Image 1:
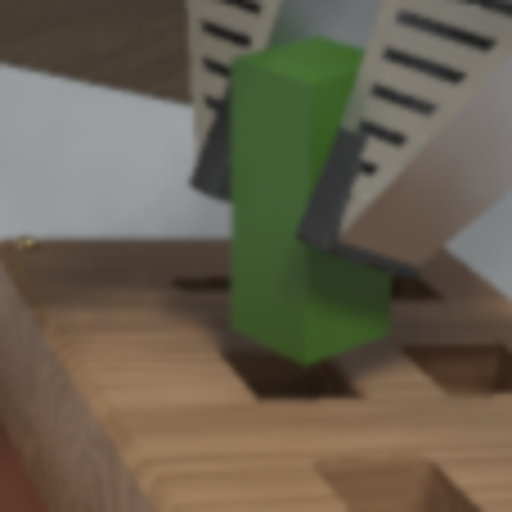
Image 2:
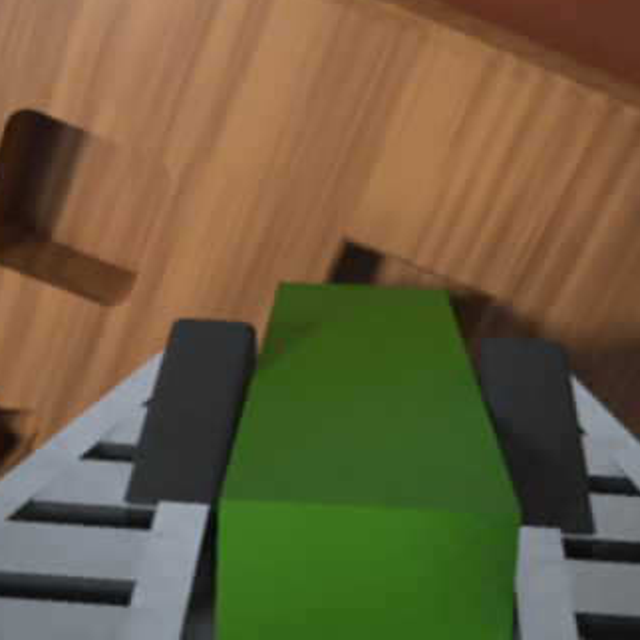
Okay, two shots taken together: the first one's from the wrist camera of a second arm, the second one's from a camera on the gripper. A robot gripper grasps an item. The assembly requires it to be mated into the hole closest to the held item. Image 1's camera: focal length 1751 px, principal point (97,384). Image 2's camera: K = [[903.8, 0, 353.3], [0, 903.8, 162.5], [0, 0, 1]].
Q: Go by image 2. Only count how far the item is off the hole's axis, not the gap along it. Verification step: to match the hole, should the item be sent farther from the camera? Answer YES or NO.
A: YES
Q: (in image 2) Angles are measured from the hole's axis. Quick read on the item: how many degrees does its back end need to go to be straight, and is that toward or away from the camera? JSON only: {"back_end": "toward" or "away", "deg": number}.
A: {"back_end": "away", "deg": 7}
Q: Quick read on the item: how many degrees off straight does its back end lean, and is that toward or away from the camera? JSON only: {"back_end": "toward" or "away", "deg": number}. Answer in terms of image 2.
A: {"back_end": "toward", "deg": 7}
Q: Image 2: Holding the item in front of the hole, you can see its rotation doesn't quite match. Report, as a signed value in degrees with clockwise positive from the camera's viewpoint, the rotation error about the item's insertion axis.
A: -20 degrees
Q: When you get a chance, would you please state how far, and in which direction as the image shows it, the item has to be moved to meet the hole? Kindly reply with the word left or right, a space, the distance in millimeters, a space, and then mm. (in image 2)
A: right 3.2 mm
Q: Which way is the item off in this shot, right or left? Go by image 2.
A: It's off to the left.
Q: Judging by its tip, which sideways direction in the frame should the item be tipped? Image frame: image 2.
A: Right
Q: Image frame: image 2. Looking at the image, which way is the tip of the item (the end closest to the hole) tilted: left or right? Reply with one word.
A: left
